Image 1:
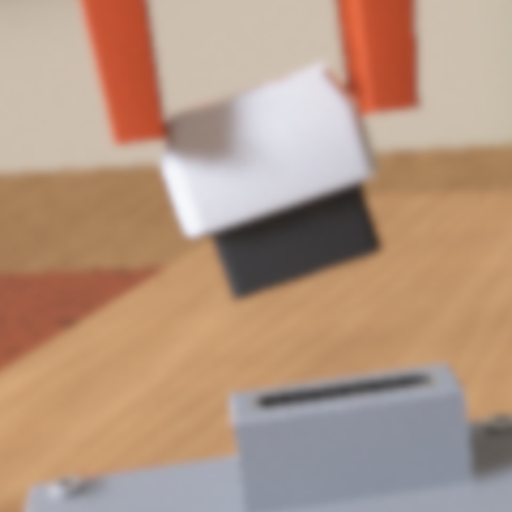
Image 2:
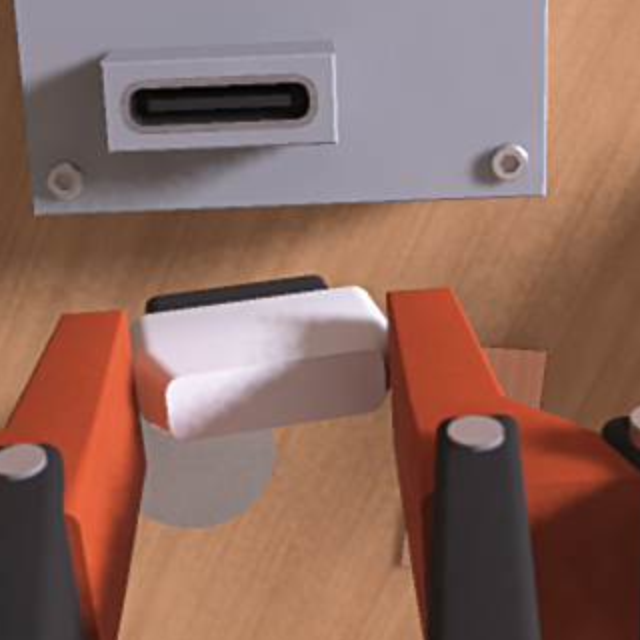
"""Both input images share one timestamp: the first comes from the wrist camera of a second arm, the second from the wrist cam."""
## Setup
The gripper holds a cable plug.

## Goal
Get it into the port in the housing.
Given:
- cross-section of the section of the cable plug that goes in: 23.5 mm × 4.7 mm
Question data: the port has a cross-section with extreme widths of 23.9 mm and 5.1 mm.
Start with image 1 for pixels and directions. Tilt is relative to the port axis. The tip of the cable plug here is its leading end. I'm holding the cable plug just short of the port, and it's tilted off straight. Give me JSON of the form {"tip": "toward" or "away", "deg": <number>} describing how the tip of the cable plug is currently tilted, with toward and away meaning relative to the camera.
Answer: {"tip": "toward", "deg": 2}
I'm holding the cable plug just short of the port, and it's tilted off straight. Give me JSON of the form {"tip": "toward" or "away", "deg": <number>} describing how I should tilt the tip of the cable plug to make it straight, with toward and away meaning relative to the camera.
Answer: {"tip": "away", "deg": 2}
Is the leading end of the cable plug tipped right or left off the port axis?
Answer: Right
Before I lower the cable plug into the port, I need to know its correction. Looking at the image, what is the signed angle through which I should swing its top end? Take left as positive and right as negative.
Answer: -11°
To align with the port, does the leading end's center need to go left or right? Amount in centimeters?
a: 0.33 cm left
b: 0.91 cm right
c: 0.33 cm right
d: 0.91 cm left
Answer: c
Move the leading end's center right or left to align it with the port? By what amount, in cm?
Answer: 0.33 cm right
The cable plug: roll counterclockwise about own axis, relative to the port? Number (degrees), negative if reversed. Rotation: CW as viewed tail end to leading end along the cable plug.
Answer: 2
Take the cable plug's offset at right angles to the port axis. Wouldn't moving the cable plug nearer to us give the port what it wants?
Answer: Yes
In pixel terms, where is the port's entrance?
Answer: (344, 390)
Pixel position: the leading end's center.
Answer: (308, 274)
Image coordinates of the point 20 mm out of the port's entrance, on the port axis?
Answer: (328, 248)
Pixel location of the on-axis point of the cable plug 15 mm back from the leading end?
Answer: (276, 178)
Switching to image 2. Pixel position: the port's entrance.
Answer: (219, 104)
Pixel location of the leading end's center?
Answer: (236, 301)
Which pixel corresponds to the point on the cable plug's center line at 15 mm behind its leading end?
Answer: (256, 346)
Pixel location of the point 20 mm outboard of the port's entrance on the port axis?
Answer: (209, 134)
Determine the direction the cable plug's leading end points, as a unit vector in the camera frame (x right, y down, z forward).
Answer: [-0.16, -0.29, 0.94]
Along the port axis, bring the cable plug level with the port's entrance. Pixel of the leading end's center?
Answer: (239, 275)
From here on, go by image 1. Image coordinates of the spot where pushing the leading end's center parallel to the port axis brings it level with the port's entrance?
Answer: (316, 344)
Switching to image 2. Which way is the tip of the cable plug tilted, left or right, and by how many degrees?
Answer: Left, 11 degrees
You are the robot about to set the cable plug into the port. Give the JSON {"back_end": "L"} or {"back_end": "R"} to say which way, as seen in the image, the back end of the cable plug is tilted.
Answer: {"back_end": "R"}
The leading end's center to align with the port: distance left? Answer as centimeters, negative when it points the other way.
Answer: 0.27
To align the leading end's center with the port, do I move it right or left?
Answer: Left
